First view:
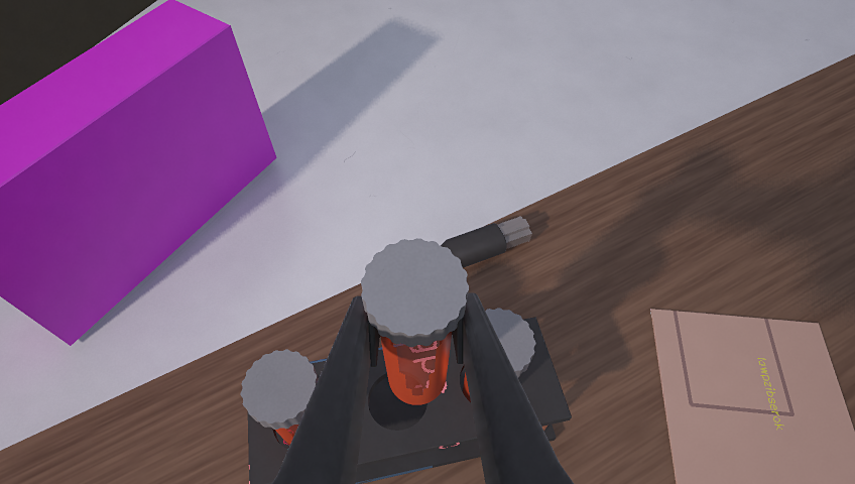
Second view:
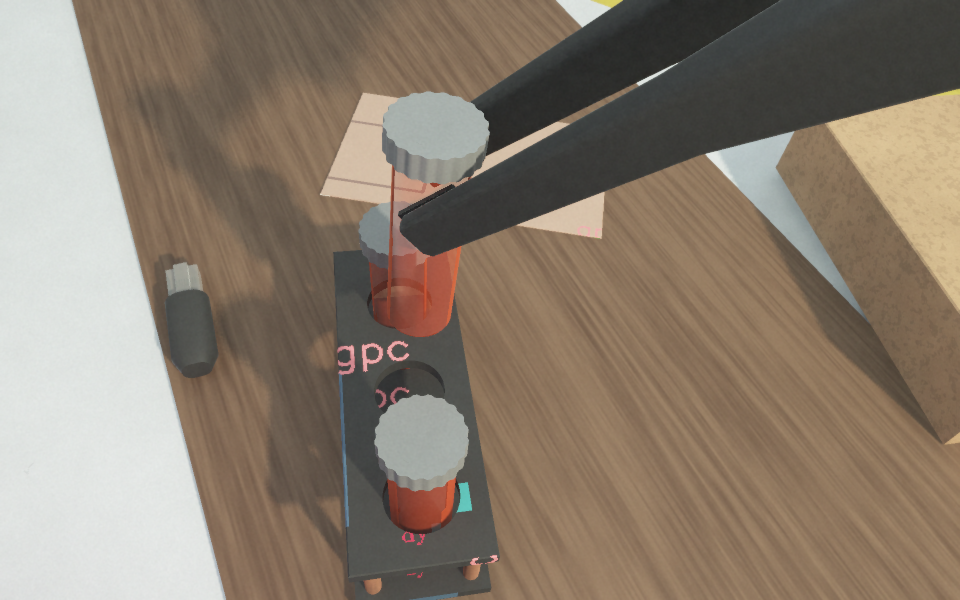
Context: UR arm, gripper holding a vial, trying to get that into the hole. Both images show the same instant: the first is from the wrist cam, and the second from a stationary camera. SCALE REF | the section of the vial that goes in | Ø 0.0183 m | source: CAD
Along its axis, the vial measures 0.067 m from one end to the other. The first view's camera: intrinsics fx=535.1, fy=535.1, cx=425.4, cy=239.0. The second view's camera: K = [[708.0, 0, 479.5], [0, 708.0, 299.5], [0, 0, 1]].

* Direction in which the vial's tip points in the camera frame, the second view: [-0.12, 0.62, 0.78]
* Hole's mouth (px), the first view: (397, 399)

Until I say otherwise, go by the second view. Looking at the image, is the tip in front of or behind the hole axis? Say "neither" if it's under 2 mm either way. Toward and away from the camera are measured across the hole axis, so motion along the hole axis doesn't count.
Behind

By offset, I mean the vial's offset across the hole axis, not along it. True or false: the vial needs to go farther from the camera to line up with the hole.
False

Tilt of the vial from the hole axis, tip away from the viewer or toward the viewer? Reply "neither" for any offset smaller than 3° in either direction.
neither
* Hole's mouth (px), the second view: (409, 390)
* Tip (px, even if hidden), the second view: (418, 312)
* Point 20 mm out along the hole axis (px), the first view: (394, 381)
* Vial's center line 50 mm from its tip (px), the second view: (431, 182)
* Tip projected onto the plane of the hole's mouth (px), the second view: (419, 369)

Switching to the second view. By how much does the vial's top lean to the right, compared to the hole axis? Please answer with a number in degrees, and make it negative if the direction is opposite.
3.3
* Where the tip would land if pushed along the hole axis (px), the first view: (419, 405)
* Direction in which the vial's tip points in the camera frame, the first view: [-0.01, 0.51, 0.86]
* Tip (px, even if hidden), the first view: (417, 376)

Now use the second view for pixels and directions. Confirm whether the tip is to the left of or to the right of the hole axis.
Right
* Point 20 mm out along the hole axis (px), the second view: (408, 355)
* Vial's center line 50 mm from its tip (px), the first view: (415, 315)

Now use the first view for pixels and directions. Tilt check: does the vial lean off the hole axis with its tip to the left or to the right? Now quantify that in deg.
Left, 0.4°
